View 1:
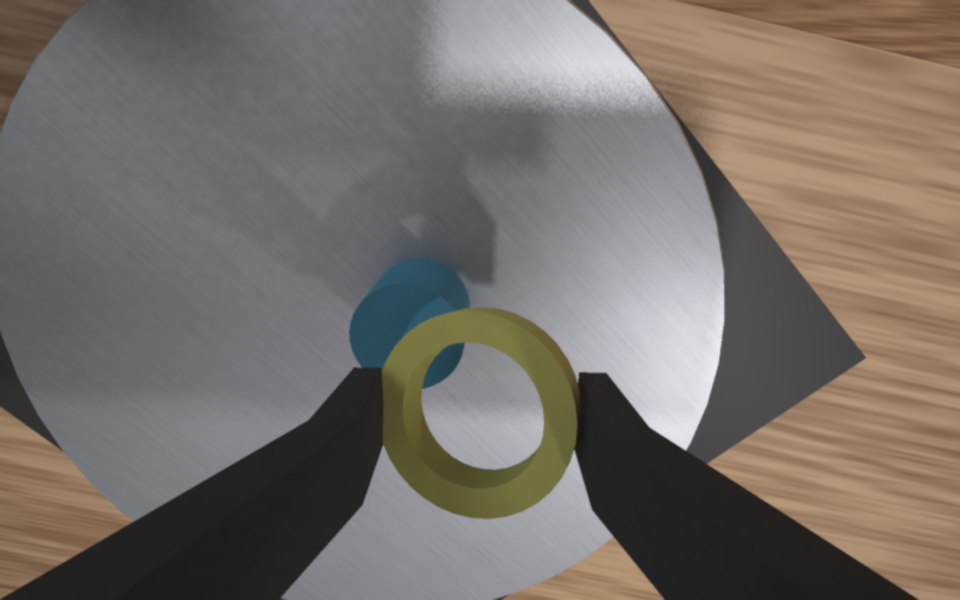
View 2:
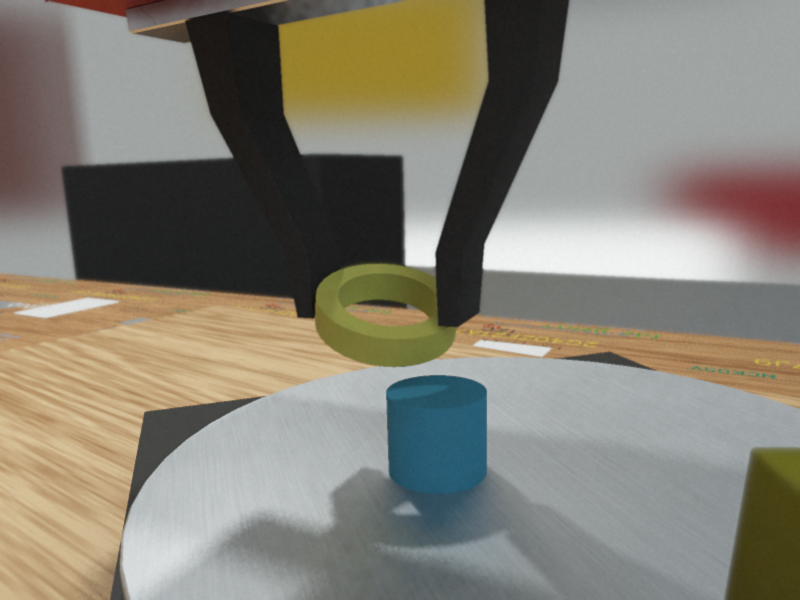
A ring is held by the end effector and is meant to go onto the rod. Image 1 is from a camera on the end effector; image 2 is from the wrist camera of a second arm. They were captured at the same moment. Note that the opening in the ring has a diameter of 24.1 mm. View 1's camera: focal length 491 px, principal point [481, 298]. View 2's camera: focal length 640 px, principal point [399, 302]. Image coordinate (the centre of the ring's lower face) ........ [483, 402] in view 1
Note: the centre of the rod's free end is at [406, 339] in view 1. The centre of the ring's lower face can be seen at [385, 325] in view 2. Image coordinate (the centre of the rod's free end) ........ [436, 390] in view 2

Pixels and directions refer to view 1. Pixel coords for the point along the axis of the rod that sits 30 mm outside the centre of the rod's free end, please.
[368, 425]
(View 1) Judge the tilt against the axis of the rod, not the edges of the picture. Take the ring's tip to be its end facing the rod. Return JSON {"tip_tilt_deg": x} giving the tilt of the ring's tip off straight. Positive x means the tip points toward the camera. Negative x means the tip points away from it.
{"tip_tilt_deg": -11.1}
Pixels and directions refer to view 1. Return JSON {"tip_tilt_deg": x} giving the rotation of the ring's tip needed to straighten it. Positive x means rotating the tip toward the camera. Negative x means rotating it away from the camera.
{"tip_tilt_deg": 11.1}
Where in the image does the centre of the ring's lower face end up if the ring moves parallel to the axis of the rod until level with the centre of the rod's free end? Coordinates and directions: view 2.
[387, 374]
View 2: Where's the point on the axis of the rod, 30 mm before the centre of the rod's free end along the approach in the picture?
[434, 260]
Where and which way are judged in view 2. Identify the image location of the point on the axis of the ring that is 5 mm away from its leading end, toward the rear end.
[387, 307]
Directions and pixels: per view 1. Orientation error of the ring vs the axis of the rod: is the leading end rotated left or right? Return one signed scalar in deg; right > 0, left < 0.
18.0
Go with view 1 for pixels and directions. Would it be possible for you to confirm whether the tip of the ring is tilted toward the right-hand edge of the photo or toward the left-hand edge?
It is tilted toward the right-hand edge.
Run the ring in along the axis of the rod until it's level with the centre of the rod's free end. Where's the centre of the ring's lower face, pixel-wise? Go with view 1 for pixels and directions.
[485, 369]
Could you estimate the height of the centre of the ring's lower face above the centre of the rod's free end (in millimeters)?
13 mm
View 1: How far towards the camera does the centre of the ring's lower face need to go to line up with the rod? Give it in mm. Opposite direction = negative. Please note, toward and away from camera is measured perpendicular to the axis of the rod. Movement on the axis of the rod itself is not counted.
3
